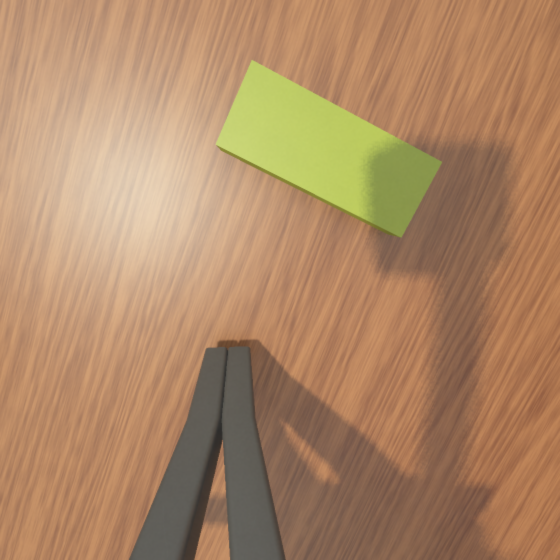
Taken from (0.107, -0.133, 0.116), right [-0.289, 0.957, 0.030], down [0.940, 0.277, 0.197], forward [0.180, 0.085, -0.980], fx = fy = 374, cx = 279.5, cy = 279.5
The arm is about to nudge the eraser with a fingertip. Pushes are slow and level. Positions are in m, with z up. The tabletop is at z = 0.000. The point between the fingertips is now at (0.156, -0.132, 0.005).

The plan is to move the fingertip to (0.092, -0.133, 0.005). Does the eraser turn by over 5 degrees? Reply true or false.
true
